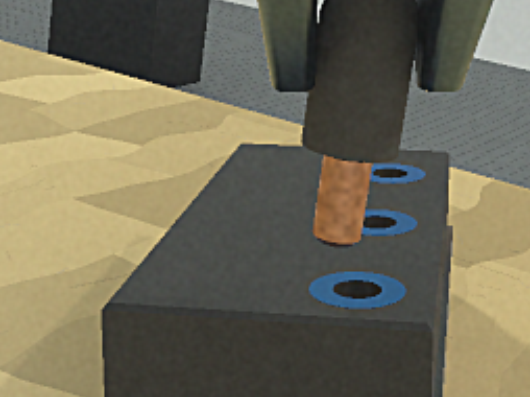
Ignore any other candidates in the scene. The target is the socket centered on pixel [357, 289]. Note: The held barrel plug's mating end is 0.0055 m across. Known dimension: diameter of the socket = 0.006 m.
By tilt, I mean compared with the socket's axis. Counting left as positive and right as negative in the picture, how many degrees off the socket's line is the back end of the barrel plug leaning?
-7.7°
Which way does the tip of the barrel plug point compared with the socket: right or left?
Left
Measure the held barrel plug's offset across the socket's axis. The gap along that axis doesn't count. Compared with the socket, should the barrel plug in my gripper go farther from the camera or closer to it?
It should go farther from the camera.
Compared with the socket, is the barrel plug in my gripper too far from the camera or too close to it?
It's too close to the camera.
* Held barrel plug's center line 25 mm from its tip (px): (368, 23)
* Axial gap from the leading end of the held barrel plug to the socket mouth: 9.5 mm
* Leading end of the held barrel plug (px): (335, 241)
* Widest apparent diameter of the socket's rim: 49 px
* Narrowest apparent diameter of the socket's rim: 18 px
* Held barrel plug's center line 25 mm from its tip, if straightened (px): (337, 20)
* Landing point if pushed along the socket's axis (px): (334, 320)
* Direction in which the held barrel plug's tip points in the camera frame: [-0.13, 0.97, 0.21]
